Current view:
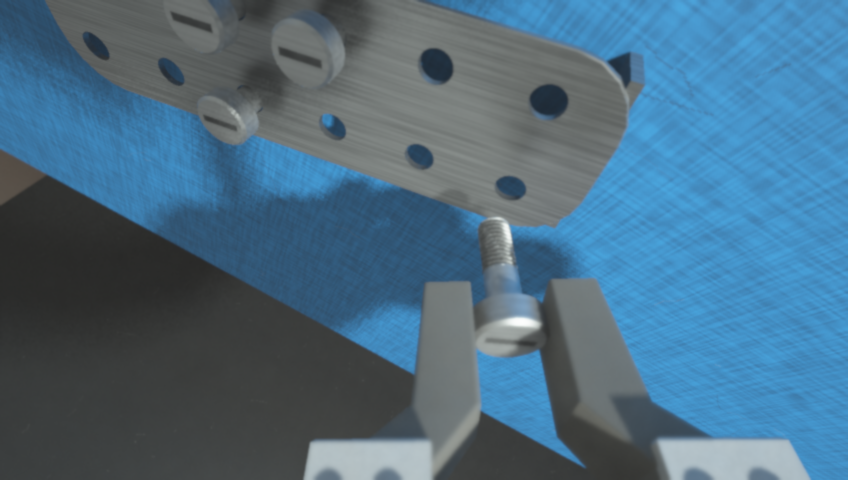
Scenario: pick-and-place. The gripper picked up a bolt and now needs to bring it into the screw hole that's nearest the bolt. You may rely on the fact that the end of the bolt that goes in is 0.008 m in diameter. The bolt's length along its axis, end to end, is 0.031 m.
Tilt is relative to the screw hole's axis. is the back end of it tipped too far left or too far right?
right
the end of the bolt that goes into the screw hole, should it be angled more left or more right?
right
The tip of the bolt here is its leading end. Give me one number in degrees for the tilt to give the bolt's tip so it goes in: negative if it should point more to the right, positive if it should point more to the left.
-18°
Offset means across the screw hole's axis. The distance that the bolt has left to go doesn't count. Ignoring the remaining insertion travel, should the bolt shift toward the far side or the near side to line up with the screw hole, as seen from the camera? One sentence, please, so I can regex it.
It should shift toward the far side.
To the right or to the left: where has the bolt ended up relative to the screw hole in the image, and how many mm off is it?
To the left, 1.3 mm
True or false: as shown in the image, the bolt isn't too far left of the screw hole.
False
